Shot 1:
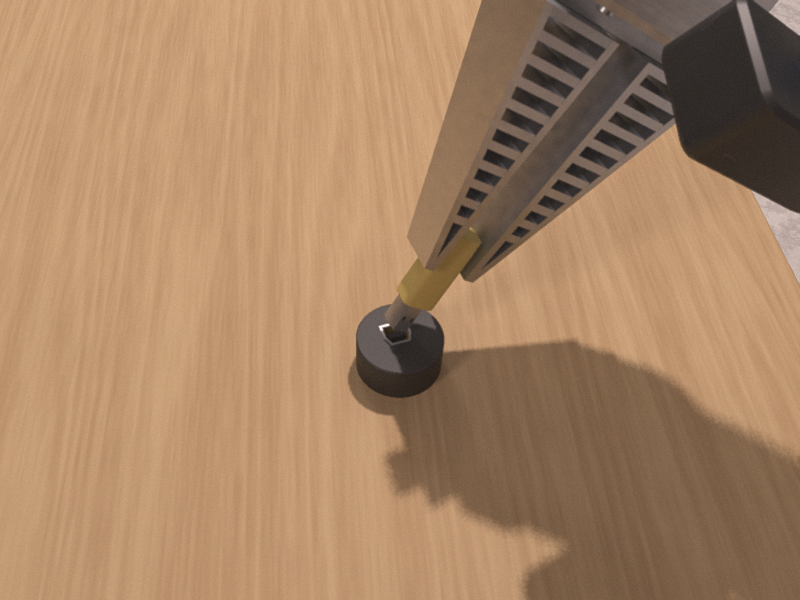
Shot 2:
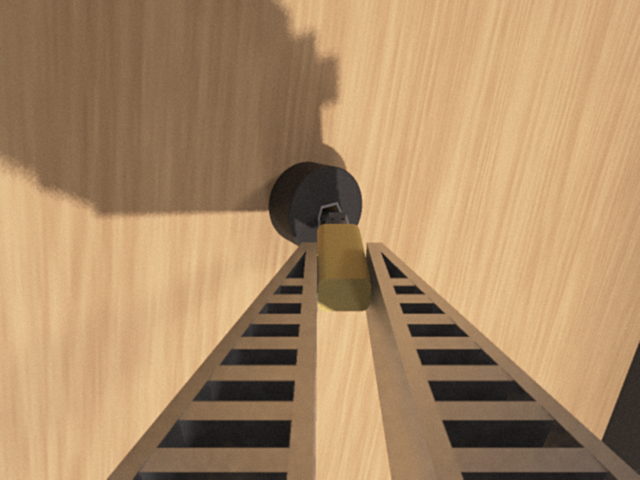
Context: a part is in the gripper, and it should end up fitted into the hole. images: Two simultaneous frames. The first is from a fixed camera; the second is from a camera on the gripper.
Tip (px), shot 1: (395, 324)
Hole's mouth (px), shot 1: (396, 332)
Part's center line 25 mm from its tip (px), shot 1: (433, 272)
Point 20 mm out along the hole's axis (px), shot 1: (398, 297)
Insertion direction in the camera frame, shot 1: [-0.04, 0.64, 0.77]
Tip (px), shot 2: (336, 222)
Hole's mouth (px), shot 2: (330, 217)
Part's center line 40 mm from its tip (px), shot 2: (343, 287)
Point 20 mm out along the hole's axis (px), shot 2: (366, 231)
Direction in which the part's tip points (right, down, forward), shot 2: [0.00, -0.46, 0.89]
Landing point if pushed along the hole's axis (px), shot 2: (330, 219)
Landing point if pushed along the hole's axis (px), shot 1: (395, 330)
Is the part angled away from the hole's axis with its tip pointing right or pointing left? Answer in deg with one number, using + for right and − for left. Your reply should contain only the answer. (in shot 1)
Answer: -28
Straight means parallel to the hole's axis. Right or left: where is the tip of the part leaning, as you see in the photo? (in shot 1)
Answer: left
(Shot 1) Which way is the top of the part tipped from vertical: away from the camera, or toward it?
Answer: away
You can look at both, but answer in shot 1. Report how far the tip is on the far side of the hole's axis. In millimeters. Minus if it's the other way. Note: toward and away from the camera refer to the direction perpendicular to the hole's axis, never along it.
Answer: 1
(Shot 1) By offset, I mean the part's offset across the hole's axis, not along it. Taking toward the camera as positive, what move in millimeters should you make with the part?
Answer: 1 mm
